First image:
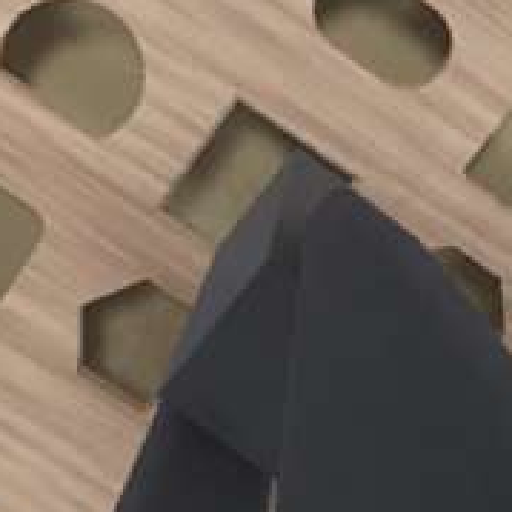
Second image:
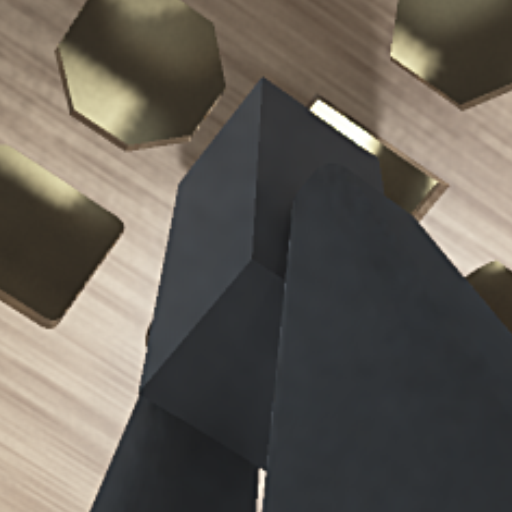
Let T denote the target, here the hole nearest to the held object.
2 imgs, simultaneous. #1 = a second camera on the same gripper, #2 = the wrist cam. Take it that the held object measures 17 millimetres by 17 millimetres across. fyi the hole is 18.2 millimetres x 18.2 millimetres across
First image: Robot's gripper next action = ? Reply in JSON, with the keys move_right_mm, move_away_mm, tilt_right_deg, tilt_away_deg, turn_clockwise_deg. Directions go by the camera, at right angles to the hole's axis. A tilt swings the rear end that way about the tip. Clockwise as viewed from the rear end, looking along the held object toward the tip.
{"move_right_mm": -7.4, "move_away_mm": -3.9, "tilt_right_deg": 2, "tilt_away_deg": 4, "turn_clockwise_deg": -2}
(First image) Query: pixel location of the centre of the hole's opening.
(256, 197)
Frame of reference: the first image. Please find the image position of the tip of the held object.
(309, 238)
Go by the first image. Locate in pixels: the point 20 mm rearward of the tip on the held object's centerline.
(300, 294)
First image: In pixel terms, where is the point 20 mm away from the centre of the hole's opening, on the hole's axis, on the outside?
(244, 259)
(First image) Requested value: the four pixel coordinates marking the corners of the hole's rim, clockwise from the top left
(237, 100), (356, 182), (274, 288), (158, 211)
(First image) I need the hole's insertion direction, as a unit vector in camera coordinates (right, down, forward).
[0.10, -0.39, 0.91]
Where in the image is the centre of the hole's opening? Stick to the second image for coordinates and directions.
(334, 202)
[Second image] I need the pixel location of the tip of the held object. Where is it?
(277, 170)
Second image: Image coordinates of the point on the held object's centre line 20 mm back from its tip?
(275, 251)
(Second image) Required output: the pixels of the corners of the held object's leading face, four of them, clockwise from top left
(262, 76), (378, 157), (291, 258), (178, 183)
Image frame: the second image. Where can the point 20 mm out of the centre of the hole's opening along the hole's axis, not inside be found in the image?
(335, 271)
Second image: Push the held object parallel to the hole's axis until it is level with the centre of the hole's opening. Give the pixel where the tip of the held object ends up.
(278, 165)
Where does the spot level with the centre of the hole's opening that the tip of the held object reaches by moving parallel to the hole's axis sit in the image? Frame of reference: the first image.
(310, 232)
